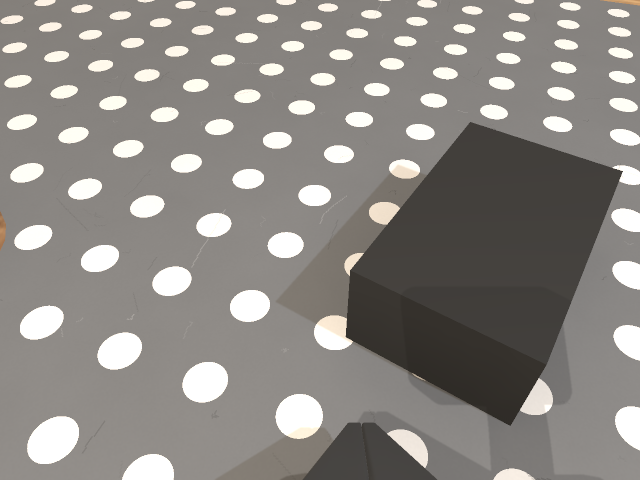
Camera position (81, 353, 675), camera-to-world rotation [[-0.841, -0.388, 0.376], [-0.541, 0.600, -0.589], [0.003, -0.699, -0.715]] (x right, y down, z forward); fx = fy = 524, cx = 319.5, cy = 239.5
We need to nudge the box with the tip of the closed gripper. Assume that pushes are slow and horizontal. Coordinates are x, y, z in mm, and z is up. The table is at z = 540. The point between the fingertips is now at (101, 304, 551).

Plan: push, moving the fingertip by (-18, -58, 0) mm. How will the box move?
It slides, and turns counterclockwise by about 20° (seen from above).
